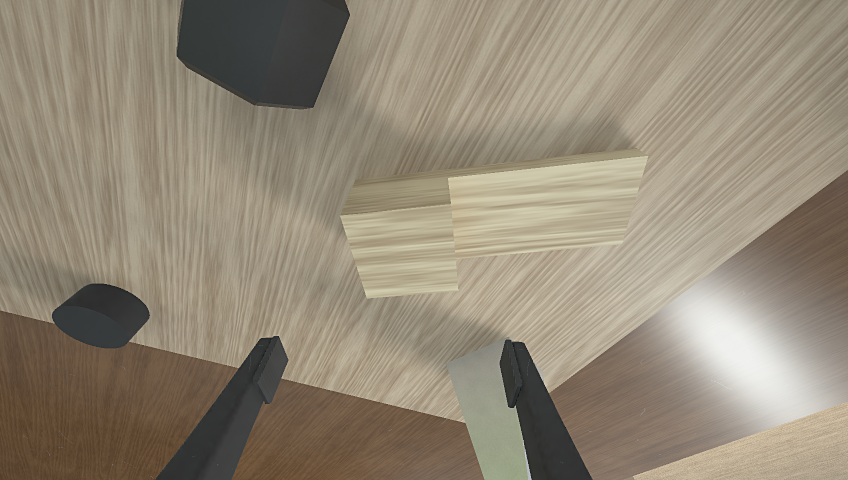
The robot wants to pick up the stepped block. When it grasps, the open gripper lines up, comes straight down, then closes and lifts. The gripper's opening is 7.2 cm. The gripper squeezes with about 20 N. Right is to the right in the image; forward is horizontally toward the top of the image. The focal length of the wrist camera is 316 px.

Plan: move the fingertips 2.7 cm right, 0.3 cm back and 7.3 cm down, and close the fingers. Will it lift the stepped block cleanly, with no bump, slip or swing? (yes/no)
no
